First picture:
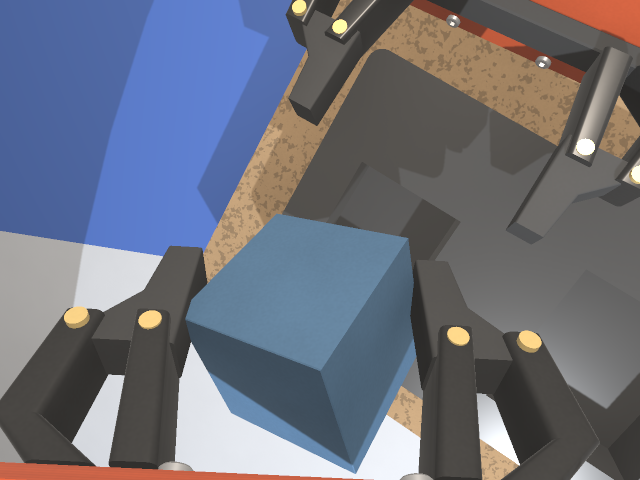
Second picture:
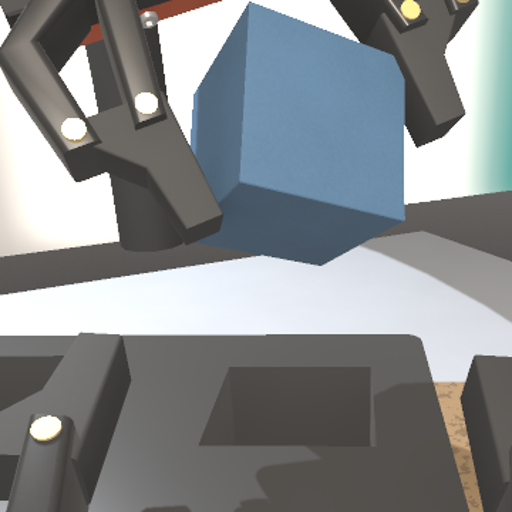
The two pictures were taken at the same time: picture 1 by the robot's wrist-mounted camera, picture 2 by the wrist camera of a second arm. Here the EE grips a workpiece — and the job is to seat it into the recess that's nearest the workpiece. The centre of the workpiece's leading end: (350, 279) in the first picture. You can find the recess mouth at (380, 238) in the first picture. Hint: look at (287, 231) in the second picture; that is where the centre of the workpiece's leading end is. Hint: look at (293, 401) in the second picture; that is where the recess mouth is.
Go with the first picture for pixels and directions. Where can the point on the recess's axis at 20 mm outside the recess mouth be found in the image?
(371, 249)
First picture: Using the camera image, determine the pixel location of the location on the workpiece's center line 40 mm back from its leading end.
(268, 394)
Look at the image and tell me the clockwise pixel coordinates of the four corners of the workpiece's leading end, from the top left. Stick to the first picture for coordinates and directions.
(277, 213), (408, 237), (422, 345), (308, 310)
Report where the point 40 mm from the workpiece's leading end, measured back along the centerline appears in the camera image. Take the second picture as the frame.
(293, 79)
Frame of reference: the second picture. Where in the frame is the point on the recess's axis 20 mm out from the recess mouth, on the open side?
(290, 329)
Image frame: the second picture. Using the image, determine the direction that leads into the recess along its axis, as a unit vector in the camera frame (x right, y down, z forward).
[0.03, 0.92, 0.38]
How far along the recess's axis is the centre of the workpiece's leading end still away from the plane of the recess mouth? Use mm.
43.0 mm
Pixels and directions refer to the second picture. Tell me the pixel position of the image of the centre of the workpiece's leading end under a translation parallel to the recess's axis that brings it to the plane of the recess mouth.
(294, 393)
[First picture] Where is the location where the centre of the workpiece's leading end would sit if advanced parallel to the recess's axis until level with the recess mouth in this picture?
(374, 249)
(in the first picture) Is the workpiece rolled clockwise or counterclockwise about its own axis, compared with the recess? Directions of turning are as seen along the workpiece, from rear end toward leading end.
counterclockwise
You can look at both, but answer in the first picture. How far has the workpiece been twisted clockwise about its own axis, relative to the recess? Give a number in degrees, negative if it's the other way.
-30
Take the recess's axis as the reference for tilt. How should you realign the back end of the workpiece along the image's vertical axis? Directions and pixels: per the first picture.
Tilt it up
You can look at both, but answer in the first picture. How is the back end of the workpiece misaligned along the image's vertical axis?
Tilted down
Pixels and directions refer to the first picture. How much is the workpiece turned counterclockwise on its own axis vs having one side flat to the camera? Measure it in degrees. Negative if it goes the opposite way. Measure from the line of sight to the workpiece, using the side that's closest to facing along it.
34
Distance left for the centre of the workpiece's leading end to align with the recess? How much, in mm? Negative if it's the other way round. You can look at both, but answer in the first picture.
-2.1
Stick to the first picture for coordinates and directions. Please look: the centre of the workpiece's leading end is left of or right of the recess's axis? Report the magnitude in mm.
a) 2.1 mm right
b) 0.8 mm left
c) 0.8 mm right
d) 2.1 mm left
d
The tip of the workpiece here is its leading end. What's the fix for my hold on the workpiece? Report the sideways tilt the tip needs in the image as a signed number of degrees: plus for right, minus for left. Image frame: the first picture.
-18°
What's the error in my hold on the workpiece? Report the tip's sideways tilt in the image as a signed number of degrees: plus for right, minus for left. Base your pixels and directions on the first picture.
18°
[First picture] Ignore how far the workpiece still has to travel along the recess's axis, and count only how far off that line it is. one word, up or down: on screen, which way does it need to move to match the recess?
up
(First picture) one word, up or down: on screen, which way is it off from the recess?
down
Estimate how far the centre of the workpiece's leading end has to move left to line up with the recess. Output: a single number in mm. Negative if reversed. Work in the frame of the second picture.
0.2
